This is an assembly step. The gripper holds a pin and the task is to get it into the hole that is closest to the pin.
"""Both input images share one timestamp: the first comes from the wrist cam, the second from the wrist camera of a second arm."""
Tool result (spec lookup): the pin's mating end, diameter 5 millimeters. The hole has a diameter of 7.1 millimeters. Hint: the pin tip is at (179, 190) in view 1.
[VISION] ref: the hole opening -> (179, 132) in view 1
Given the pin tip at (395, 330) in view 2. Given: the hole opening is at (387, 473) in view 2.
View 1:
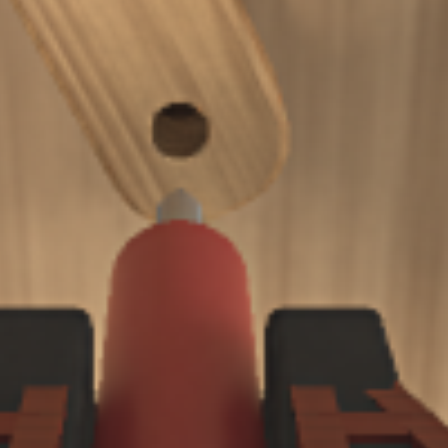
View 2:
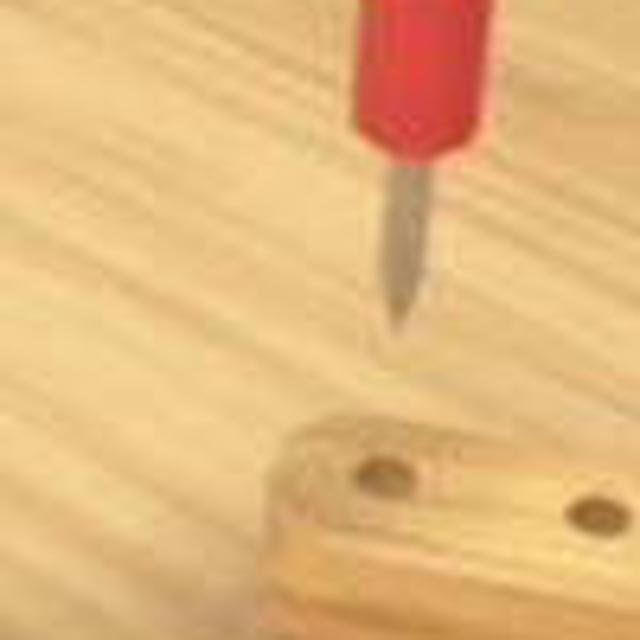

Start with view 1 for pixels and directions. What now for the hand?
It's lined up and straight, so guide it straight in.
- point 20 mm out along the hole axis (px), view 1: (179, 189)
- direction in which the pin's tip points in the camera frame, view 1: [0.00, -0.51, 0.86]
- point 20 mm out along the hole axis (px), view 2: (401, 322)
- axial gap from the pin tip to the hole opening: 19 mm
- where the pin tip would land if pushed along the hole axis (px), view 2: (382, 470)
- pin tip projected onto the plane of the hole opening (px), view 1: (179, 137)
